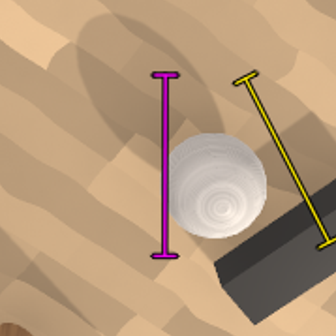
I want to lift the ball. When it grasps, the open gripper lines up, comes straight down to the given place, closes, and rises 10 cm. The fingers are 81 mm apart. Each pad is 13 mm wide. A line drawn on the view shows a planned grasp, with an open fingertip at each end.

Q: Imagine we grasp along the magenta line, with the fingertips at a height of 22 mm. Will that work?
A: No.
